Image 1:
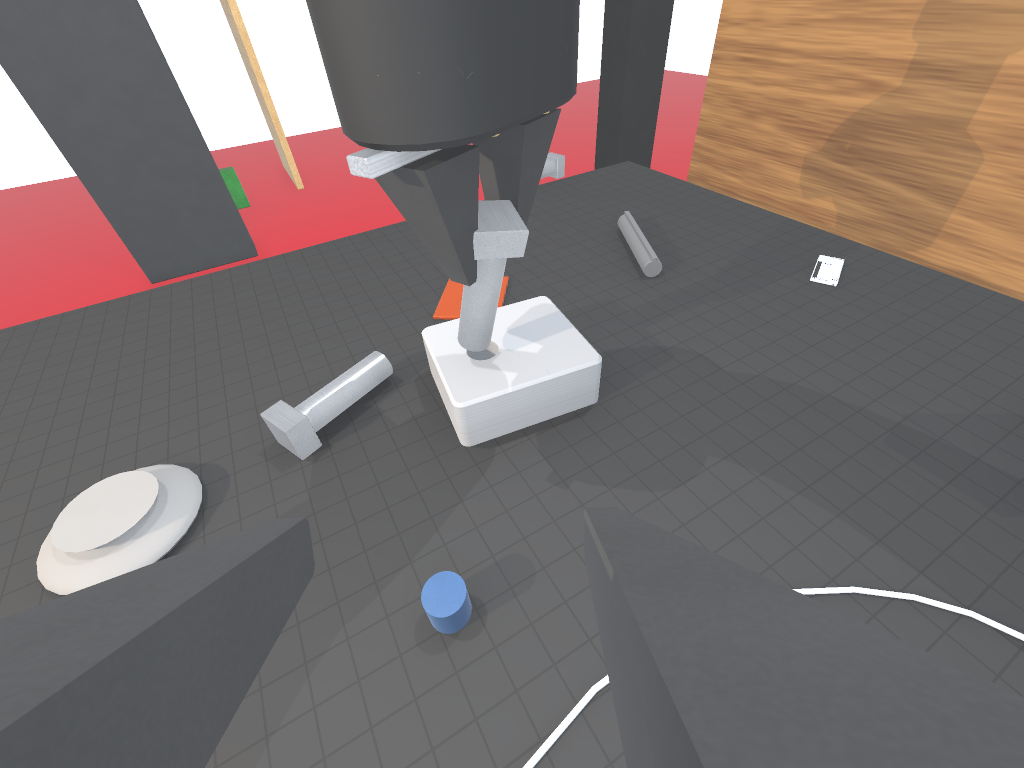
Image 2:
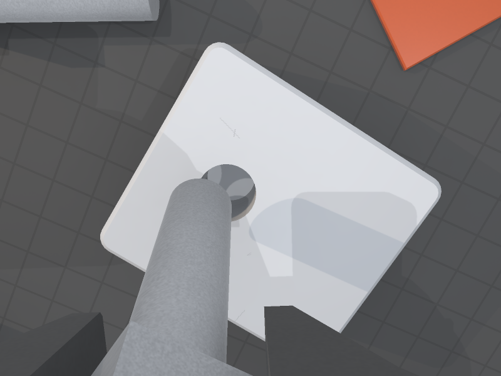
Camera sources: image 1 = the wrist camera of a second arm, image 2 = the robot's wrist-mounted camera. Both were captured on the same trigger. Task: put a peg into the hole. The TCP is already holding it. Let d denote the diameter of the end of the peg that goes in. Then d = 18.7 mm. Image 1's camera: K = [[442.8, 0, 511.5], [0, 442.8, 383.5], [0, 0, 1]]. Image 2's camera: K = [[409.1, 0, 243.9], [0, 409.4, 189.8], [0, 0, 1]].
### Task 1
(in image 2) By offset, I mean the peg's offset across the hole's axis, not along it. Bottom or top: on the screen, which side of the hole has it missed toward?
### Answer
bottom
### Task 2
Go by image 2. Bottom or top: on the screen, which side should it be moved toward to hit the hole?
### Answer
top
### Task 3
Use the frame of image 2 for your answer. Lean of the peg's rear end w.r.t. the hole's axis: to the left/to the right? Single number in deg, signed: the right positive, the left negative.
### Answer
+1
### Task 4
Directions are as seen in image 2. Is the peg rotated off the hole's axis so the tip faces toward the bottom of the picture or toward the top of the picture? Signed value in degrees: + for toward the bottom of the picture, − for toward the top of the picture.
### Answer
-15
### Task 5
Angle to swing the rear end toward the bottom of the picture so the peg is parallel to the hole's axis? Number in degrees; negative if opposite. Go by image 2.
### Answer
-15
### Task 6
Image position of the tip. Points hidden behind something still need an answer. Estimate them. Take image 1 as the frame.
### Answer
[474, 339]
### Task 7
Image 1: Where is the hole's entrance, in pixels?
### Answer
[482, 349]
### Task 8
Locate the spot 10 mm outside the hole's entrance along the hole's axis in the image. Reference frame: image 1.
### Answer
[480, 336]
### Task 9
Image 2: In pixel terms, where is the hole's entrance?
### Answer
[226, 193]
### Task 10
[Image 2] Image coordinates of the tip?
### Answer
[200, 206]
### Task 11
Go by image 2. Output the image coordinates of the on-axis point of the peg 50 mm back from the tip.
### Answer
[177, 335]
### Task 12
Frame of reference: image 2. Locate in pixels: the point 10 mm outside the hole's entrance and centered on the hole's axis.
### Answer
[224, 200]
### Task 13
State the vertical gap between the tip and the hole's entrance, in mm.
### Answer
13 mm
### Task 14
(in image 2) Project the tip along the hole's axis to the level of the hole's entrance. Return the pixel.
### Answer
[205, 197]
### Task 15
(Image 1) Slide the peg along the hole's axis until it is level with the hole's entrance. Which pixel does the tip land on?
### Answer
[476, 357]
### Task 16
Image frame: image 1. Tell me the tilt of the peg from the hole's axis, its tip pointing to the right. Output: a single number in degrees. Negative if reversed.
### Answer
-12
